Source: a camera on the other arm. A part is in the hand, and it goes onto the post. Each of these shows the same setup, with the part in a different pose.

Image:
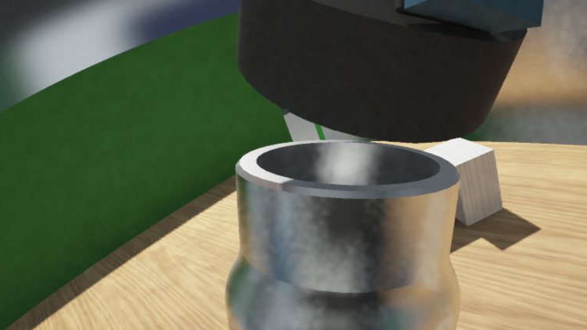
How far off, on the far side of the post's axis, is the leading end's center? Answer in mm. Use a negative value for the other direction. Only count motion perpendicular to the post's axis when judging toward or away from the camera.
5.8
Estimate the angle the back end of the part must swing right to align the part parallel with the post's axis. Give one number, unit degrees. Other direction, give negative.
-10
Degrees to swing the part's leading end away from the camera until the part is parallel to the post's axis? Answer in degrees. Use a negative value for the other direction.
-27
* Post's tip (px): (348, 159)
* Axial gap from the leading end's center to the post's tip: 11.0 mm

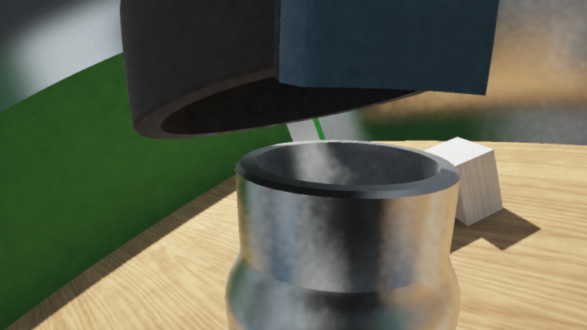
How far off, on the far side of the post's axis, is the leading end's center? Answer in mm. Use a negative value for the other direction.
-6.1
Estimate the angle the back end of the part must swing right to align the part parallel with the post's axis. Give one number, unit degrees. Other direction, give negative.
12
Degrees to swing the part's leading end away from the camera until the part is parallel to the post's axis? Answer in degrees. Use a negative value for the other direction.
13
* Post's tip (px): (348, 159)
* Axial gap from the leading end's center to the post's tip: 6.8 mm

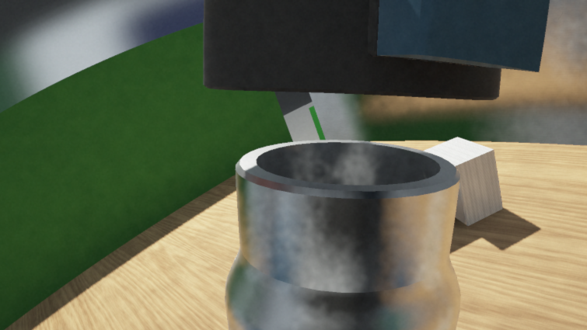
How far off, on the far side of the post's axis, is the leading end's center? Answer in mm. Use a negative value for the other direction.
0.0
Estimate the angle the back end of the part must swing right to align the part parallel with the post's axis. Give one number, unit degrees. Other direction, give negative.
0
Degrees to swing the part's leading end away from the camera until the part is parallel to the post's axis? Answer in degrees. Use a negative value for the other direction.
0
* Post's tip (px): (348, 159)
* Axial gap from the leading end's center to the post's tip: 8.4 mm

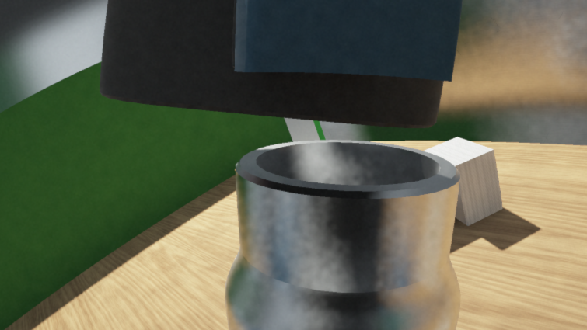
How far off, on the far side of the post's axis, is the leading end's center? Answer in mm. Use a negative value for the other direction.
-5.9
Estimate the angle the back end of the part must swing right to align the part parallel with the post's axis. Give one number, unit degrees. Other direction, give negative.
-6
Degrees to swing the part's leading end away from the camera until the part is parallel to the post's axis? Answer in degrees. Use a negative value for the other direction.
1
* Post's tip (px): (348, 159)
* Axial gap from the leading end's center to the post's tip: 7.2 mm

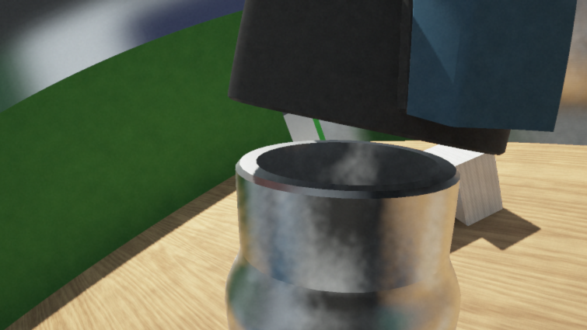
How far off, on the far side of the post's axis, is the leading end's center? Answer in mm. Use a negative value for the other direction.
1.2
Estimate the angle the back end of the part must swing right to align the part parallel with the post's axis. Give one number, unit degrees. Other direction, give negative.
-9
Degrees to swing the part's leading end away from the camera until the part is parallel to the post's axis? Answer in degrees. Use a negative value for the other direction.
4
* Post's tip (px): (348, 159)
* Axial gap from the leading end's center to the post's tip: 4.5 mm

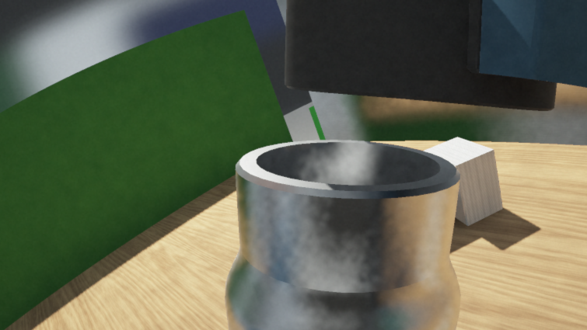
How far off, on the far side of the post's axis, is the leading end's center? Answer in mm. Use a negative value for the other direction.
4.0
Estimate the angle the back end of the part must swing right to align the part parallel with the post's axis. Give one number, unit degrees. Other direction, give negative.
0
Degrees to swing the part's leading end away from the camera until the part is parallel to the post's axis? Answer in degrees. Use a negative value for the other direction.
0
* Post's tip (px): (348, 159)
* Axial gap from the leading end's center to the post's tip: 8.0 mm

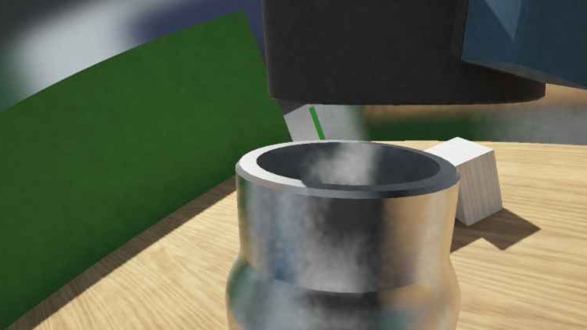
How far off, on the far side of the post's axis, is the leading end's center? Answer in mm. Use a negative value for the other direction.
3.0
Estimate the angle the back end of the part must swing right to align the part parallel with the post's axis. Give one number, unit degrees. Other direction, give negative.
5
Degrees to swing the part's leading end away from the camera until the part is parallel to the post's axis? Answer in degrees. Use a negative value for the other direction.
-2
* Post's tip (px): (348, 159)
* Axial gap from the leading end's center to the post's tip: 8.3 mm

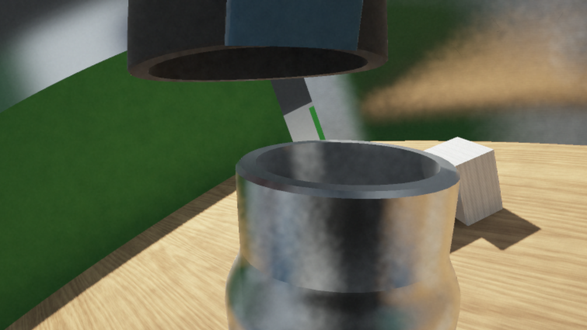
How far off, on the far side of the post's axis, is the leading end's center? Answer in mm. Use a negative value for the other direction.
6.1
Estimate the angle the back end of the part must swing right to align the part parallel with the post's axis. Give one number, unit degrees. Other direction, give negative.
2
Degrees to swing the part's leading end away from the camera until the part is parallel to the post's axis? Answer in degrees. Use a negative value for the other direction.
8
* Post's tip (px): (348, 159)
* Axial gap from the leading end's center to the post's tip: 10.4 mm
